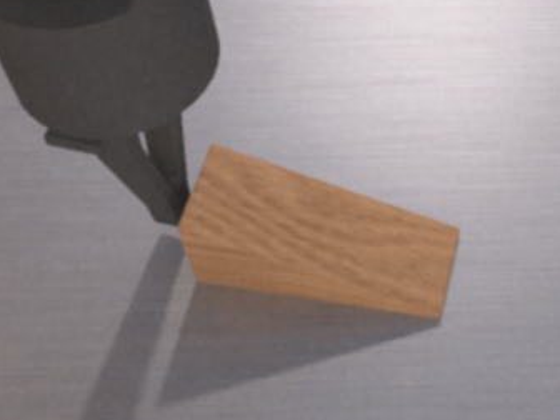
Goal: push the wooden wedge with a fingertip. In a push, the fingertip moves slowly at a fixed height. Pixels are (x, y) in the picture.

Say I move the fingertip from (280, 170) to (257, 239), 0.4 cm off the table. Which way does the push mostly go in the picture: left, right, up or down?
down

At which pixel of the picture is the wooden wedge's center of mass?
(291, 233)

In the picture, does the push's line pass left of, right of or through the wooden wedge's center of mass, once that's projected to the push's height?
Left of it

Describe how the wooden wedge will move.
It slides, and turns counterclockwise by about 30° (seen from above).
